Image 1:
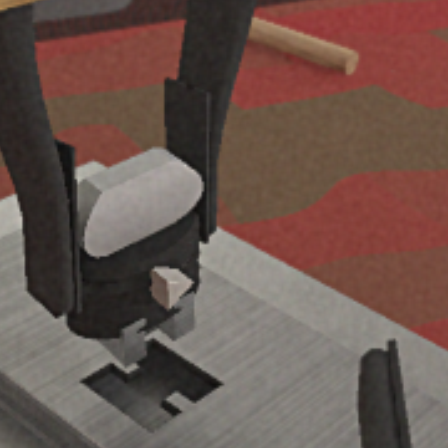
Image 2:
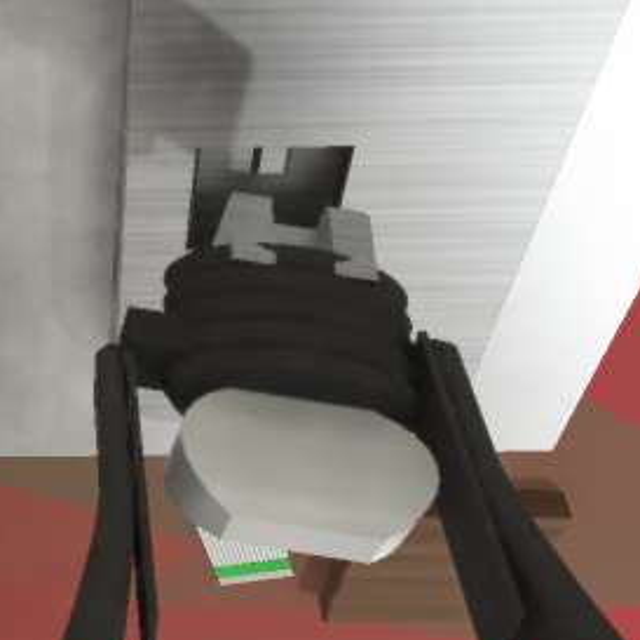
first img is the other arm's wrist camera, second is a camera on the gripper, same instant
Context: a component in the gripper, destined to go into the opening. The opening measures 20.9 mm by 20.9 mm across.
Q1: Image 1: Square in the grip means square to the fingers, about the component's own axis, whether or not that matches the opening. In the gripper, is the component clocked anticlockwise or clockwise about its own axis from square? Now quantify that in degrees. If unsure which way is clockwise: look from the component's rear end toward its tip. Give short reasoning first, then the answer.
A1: Across its tip, its midline runs from (102, 344) to (167, 309)
Square in the fingers, that would run from (105, 347) to (163, 307)
So it's rolled about 8° clockwise
Final answer: 8° clockwise
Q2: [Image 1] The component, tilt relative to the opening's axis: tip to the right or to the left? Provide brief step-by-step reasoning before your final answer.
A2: Tip at (135, 327)
30 mm back along its center line: (131, 215)
If it were straight, that would be at (139, 207)
The difference has a component of 8.2 px to the left
At about 4.89 px/mm, that's 8.2 / 4.89 = 1.7 mm
Its rear end leans asin(1.7 / 30) = 3° that way, so its tip points to the right
Final answer: right
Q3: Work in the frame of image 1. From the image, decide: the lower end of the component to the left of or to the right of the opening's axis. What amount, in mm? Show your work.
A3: Tip at (135, 327), opening at (152, 382)
Gap along the axis ≈ 12.2 mm
Pushed straight in, it lands at (133, 372)
Its miss has a component of 18.7 px to the left
Scale that way ≈ 4.55 px/mm
Offset = 18.7 / 4.55 = 4.1 mm
Final answer: 4.1 mm left
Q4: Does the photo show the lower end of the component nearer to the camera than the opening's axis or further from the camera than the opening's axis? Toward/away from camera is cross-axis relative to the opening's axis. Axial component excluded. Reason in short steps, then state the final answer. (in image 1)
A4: Image 1: tip at (135, 327), opening at (152, 382)
Image 2: tip at (281, 242), opening at (266, 200)
Let g be the gap along the axis, d the offset away from image 1's camera, and s the offset to the right in image 1
s ≈ -4.1 mm
In image 1 it looks 11.5 mm out along the axis: 0.77 g + 0.63 d + 0.01 s = 11.5
In image 2 it looks 5.9 mm out along the axis: 0.76 g - 0.32 d + 0.56 s = 5.9
Solving: g = 12.2 mm, d = 3.4 mm
Final answer: further
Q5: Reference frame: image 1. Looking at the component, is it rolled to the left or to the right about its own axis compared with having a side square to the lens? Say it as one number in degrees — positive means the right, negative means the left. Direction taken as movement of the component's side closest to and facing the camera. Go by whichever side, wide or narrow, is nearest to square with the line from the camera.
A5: 34
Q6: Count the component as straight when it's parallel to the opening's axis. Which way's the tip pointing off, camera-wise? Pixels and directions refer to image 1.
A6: Away from the camera.
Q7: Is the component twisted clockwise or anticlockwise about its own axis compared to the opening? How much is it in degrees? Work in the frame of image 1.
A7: 8° clockwise
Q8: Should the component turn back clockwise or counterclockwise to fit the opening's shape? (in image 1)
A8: counterclockwise
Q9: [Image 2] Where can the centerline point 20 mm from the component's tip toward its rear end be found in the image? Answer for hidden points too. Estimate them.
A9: (290, 370)
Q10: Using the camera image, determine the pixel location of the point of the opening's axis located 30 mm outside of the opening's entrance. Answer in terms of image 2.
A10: (303, 376)
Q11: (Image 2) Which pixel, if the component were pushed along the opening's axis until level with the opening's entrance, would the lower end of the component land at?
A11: (267, 176)
